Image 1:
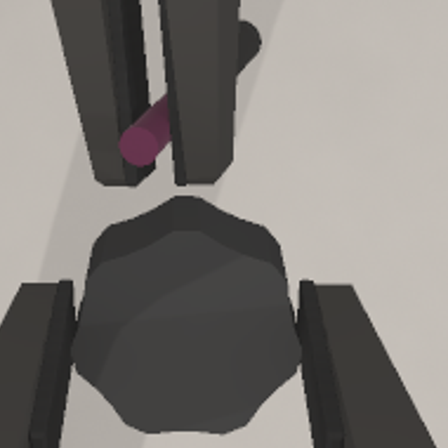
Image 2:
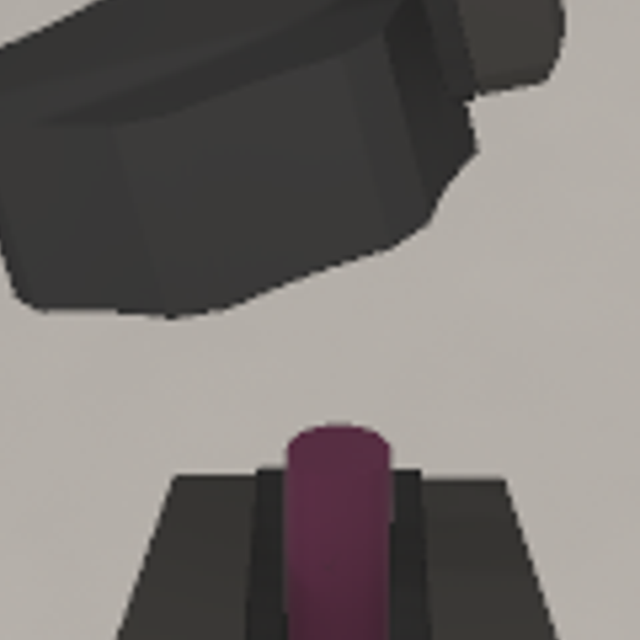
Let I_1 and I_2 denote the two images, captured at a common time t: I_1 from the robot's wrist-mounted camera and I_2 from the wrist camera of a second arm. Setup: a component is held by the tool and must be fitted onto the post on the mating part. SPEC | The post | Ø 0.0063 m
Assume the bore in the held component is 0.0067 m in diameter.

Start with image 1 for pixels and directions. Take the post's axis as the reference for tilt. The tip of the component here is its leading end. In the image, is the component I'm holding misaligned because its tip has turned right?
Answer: No
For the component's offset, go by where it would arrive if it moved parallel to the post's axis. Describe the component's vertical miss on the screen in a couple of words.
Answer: Too far down
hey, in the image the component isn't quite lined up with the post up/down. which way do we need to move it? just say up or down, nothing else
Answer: up
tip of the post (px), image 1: (138, 146)
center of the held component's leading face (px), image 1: (186, 295)
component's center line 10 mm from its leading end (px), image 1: (186, 327)
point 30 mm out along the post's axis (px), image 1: (69, 219)
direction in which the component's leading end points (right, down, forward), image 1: [0.01, -0.30, 0.95]
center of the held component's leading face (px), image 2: (241, 210)
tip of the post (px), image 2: (338, 450)
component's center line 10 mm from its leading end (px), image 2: (202, 75)
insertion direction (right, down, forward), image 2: [0.00, 0.93, 0.36]
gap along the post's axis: 5.8 mm
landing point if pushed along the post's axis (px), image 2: (242, 286)
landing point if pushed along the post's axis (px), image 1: (195, 279)
